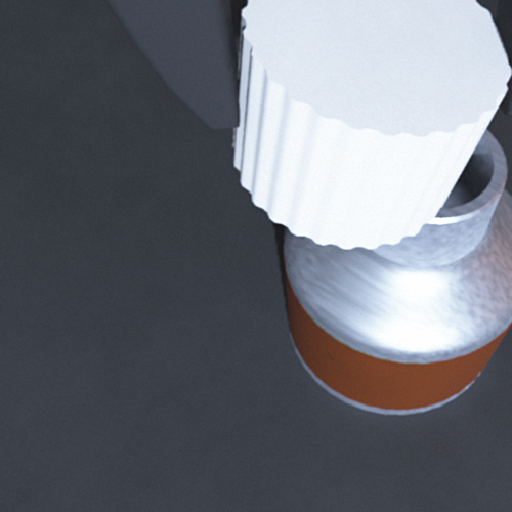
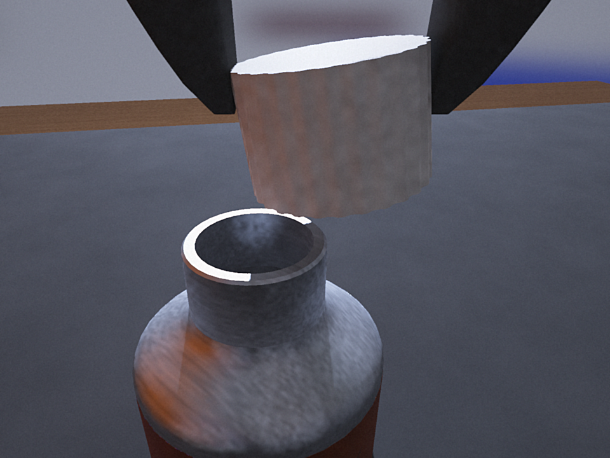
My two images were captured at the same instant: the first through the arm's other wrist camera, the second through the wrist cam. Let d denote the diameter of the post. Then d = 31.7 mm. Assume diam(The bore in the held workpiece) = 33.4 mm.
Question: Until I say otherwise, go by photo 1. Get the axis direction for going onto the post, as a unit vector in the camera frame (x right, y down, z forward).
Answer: [-0.02, 0.51, 0.86]

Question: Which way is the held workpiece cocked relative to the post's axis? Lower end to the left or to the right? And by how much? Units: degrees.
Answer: left, 9 deg

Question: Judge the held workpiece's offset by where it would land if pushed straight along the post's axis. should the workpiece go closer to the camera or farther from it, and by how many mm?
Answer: farther from the camera, 13.0 mm

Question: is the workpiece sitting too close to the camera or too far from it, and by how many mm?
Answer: too close to the camera, 13.0 mm

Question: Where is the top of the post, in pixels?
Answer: [429, 158]

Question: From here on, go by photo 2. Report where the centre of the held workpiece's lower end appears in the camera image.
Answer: [340, 178]

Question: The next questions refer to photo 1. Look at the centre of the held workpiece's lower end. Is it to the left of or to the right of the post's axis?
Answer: left

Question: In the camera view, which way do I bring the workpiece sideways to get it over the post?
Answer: To the right

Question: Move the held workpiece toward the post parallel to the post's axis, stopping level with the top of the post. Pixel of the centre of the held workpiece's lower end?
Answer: [340, 195]

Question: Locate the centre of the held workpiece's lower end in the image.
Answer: [343, 156]

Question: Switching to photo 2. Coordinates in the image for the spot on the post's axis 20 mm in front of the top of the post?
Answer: [250, 152]

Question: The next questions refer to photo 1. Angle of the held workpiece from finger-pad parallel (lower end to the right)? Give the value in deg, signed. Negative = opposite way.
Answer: -9

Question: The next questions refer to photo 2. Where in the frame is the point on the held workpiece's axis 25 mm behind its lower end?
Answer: [327, 60]

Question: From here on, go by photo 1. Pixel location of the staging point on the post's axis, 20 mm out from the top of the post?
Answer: [449, 80]

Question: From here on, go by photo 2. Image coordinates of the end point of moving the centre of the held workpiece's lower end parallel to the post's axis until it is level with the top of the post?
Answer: [338, 221]

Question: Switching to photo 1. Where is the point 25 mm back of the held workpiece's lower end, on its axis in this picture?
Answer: [378, 41]

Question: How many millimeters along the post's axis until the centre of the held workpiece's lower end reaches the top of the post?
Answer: 11.1 mm

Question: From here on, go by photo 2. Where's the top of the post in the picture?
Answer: [254, 239]

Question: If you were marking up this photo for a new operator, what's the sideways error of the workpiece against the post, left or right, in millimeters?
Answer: Right, 19.0 mm

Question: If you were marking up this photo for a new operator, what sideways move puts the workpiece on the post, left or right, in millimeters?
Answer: Left, 19.0 mm

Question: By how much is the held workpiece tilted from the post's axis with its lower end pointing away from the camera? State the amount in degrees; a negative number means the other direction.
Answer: -1
